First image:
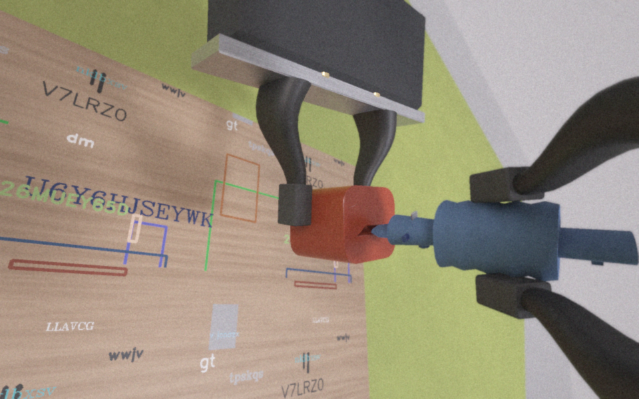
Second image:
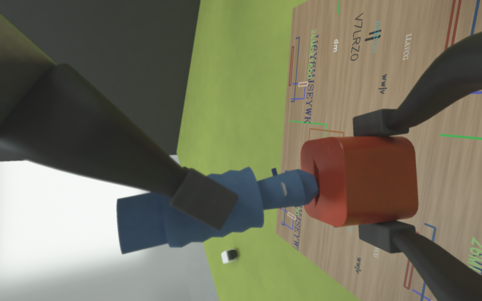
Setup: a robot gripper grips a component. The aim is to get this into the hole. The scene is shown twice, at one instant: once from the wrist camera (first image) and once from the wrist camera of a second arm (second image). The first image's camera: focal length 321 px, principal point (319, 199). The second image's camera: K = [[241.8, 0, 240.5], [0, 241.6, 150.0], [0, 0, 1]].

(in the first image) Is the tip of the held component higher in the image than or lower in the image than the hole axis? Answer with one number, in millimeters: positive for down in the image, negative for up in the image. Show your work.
Tip at (375, 228), hole at (374, 229)
Gap along the axis ≈ 0.7 mm
Pushed straight in, it lands at (374, 228)
Its miss has a component of 1.7 px up in the image
Scale that way ≈ 2.41 px/mm
Offset = 1.7 / 2.41 = 0.7 mm
Answer: -0.7

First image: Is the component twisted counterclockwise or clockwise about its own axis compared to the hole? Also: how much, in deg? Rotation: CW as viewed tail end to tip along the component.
15° counterclockwise

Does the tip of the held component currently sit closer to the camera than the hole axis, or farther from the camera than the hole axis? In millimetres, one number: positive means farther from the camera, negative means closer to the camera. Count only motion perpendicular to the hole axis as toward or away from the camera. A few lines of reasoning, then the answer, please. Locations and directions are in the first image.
The first image: tip at (375, 228), hole at (374, 229)
The second image: tip at (315, 183), hole at (316, 182)
Let g be the gap along the axis, d the offset away from the first image's camera, and s the offset downward in the first image
s ≈ -0.7 mm
In the first image it looks 0.6 mm out along the axis: 0.8 g + 0.6 d = 0.6
In the second image it looks 0.3 mm across the axis (down is positive): 0.98 d - 0.19 s = 0.3
Solving: g = 0.6 mm, d = 0.2 mm
Answer: 0.2

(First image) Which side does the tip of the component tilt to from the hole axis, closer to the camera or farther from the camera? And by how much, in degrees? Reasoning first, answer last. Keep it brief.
If it were straight, the component would be seen about 53° from end-on
It's seen about 62° from end-on
Its tail end leans 62 - 53 = 9° farther from the camera, so its tip points closer to the camera
Answer: 9° closer

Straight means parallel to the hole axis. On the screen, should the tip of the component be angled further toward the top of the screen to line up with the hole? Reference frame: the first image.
No

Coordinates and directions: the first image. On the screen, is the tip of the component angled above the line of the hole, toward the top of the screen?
Yes
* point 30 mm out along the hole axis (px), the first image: (444, 232)
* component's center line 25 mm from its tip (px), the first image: (436, 232)
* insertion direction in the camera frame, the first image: [-0.69, 0.04, 0.73]
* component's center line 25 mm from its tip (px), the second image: (259, 195)
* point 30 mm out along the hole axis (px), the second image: (248, 187)
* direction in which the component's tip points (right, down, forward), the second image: [0.96, -0.16, 0.22]
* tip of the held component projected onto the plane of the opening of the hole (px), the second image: (317, 183)

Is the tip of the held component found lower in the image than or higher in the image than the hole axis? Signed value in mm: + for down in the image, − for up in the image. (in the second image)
0.3
